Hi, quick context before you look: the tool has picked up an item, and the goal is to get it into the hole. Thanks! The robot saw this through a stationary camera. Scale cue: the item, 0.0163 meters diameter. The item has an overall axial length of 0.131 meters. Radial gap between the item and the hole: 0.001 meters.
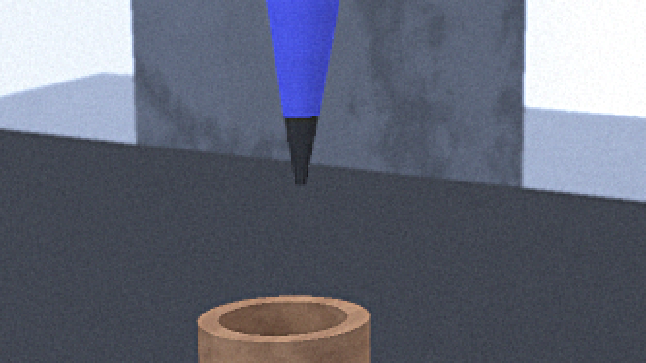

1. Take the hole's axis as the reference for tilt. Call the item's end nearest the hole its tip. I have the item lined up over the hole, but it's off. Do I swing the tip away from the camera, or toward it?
Away from the camera.

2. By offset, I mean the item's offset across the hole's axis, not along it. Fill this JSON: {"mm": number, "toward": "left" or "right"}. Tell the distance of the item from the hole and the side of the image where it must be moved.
{"mm": 2.7, "toward": "left"}

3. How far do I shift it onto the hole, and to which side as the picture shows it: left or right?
2.7 mm to the left
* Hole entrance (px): (282, 318)
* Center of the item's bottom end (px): (300, 184)
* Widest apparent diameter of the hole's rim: 129 px
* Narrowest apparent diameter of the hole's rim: 34 px
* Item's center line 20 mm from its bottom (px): (302, 38)
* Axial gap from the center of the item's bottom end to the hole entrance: 19.1 mm
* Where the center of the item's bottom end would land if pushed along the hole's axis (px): (302, 317)
